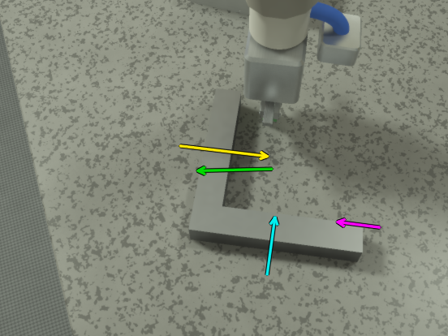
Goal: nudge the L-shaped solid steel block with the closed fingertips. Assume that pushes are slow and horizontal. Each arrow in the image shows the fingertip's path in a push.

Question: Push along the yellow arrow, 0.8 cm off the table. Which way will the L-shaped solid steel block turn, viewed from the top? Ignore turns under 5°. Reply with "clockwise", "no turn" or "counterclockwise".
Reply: clockwise
